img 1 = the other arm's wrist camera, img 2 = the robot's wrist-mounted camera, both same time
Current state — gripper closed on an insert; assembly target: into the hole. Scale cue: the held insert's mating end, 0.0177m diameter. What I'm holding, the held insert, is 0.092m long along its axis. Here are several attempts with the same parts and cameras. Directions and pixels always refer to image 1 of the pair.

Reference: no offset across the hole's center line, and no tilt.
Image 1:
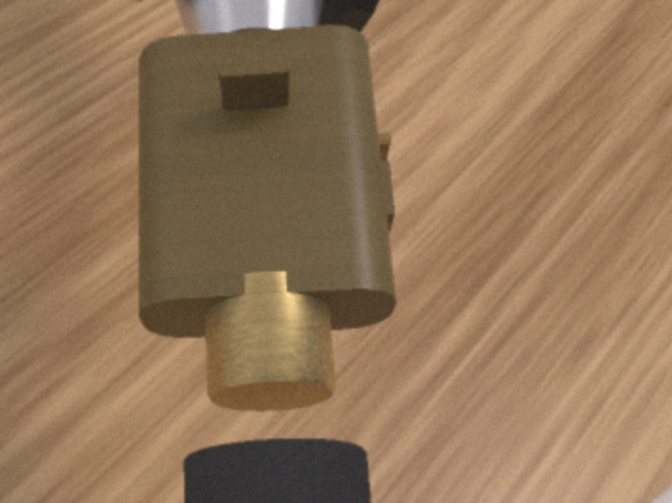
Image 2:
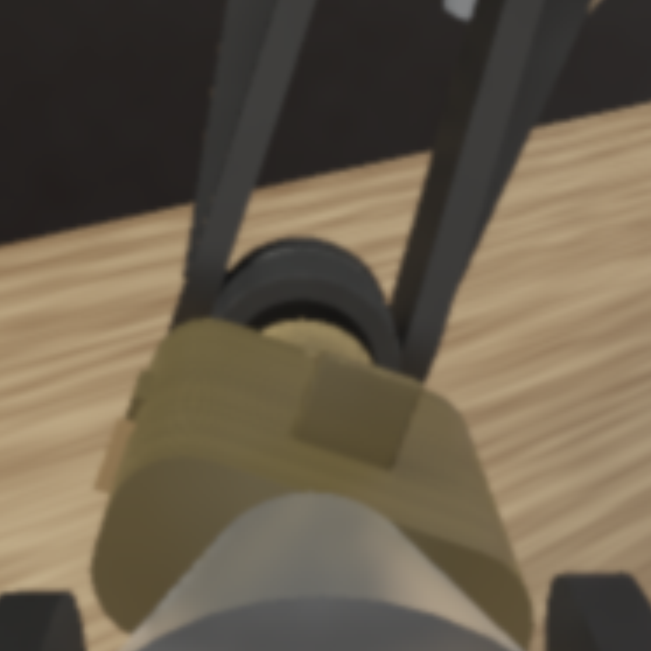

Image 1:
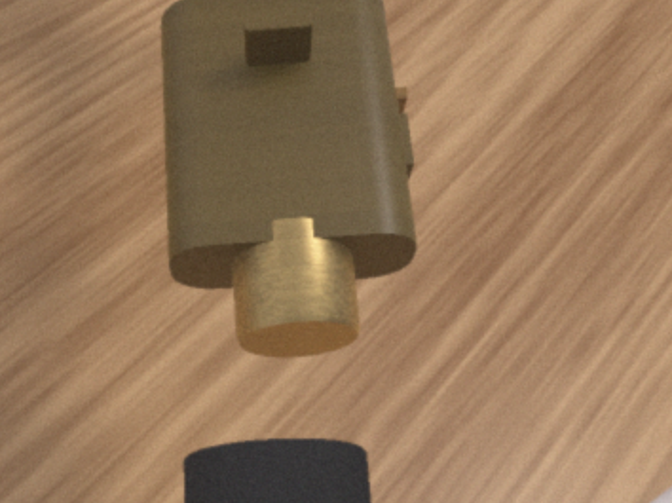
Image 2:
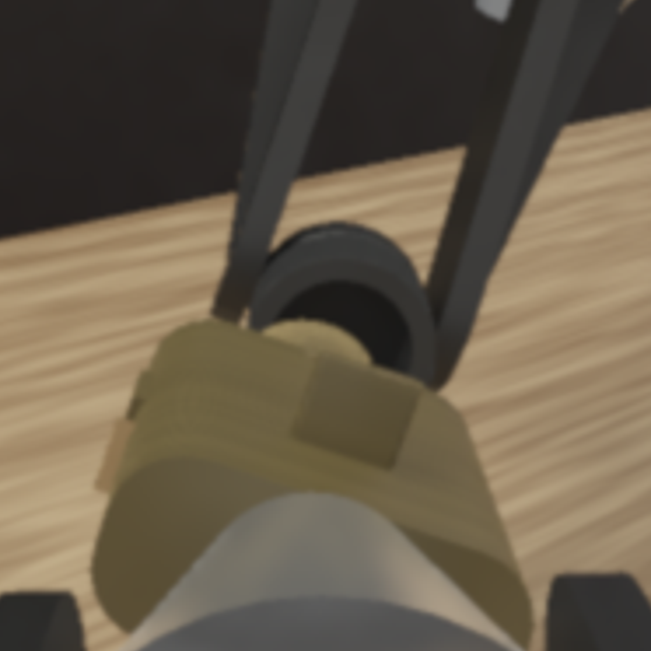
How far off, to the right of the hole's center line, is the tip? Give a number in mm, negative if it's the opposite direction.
4
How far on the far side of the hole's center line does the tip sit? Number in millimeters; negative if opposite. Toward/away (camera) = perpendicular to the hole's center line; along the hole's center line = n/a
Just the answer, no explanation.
2
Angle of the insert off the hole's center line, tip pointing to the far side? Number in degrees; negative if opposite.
0.5
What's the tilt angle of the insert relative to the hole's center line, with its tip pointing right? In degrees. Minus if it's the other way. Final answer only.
1.0
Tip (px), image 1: [298, 340]
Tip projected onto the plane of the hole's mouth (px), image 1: [306, 456]

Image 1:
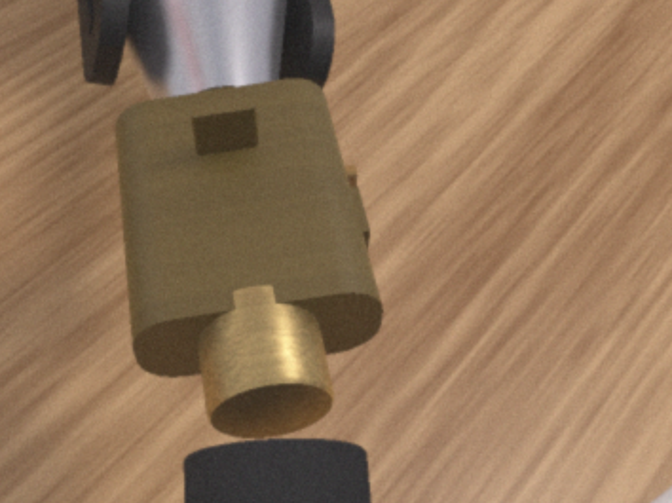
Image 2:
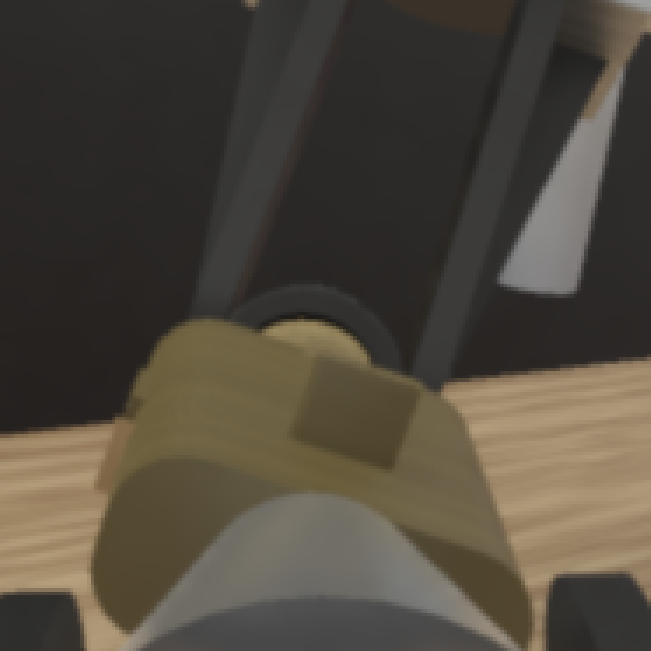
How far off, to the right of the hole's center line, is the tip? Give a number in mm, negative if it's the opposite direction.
0
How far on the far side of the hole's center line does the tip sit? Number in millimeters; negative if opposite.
0
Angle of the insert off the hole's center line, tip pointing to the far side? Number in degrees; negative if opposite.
-12.0
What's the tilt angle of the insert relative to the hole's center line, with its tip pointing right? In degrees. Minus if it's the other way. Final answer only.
6.2
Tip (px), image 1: [271, 412]
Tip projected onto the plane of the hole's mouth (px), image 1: [274, 455]

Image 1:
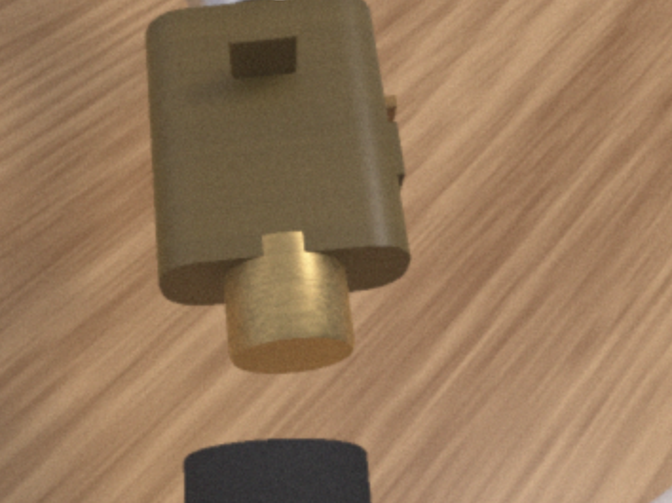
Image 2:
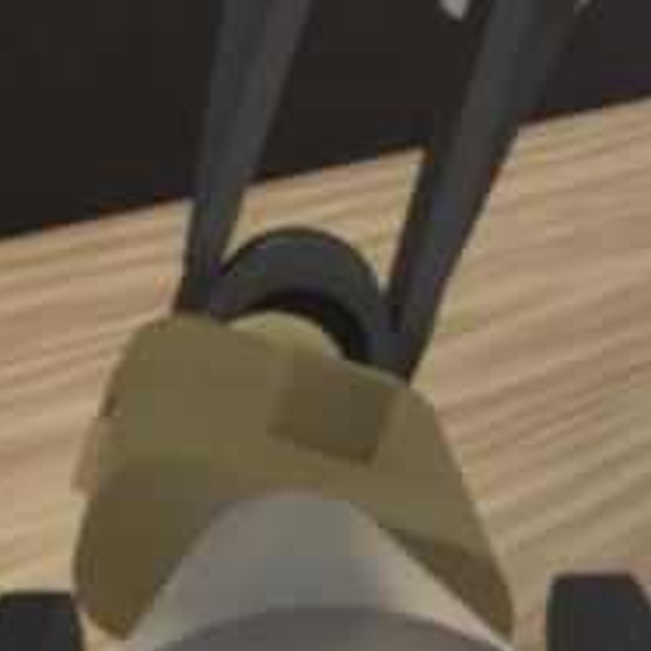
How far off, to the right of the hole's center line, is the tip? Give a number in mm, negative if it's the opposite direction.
3
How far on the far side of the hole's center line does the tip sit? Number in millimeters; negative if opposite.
0
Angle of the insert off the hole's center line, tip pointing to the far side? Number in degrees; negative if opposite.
0.0
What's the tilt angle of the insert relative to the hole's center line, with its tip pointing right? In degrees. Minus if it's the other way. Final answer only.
2.4
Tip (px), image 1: [292, 356]
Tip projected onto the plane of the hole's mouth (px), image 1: [298, 454]

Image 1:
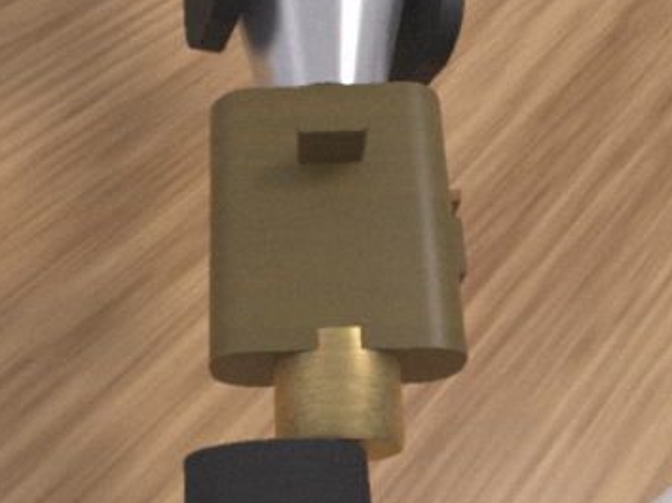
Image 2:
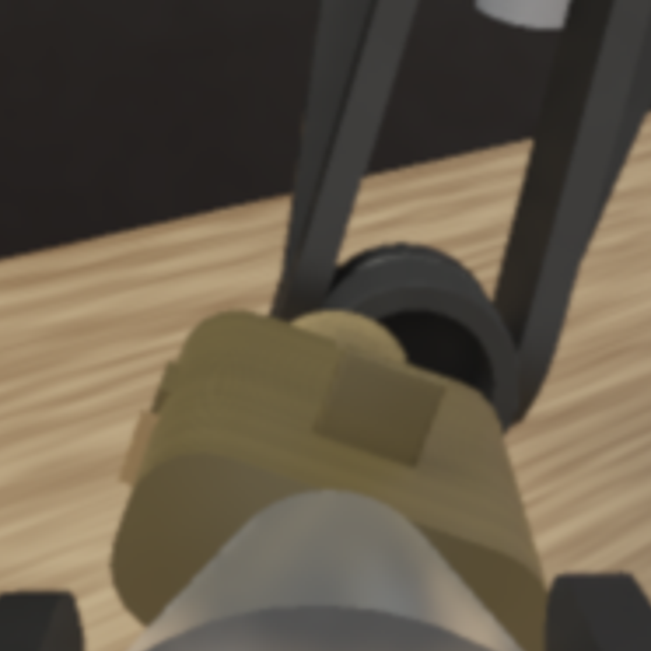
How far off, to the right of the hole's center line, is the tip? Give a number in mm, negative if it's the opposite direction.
9
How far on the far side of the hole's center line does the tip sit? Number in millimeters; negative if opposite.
3
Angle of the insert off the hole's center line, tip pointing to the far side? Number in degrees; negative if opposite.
-1.8
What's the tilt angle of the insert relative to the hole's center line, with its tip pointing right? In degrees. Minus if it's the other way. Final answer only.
-1.7
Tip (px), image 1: [340, 452]
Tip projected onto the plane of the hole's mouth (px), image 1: [340, 455]

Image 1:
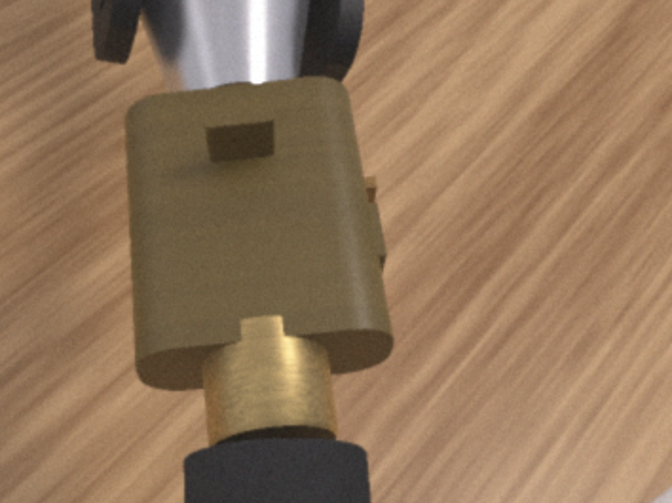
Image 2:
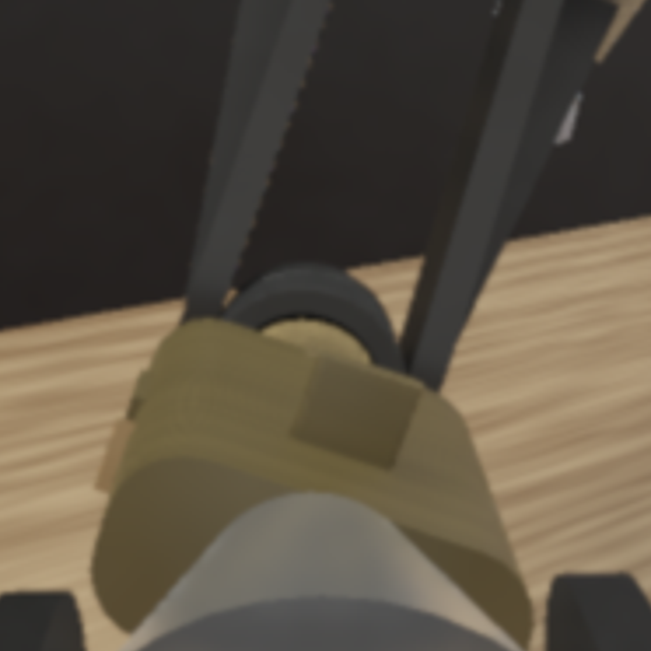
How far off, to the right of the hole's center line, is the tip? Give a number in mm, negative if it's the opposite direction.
0
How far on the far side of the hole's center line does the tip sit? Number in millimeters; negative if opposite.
0
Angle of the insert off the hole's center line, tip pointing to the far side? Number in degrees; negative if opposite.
-4.8
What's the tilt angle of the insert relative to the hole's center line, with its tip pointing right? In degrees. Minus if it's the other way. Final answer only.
3.2
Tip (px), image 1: [274, 444]
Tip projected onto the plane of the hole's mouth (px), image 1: [274, 455]
